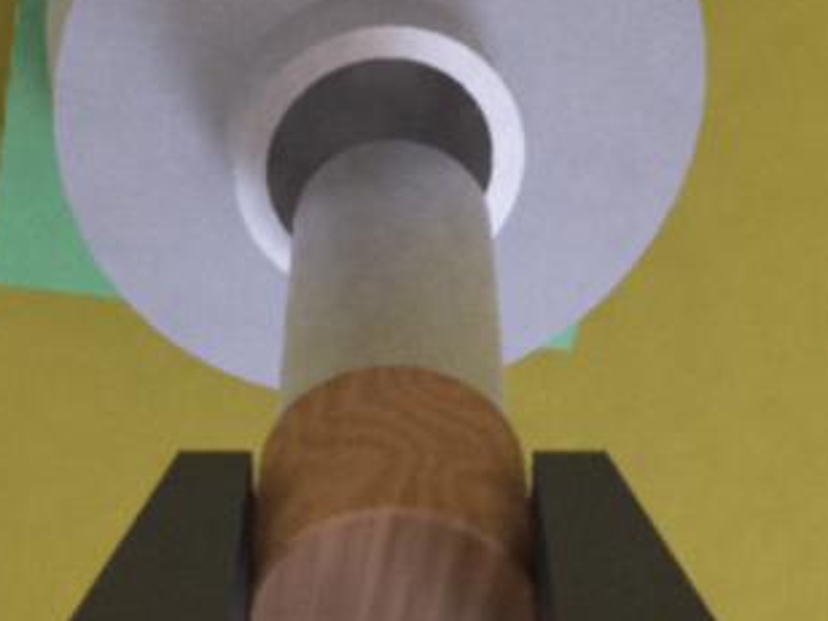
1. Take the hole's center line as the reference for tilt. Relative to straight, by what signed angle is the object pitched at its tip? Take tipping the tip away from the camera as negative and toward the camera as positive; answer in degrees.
-3°
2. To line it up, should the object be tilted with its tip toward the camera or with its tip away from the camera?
Tilt it 3° with its tip toward the camera.
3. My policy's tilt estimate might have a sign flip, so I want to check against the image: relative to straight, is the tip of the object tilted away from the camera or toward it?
The tip is tilted away from the camera.
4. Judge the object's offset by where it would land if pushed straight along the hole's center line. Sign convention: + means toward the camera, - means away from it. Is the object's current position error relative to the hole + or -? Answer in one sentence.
The error is -.
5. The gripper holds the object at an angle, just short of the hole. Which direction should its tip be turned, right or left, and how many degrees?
Left, 9 degrees
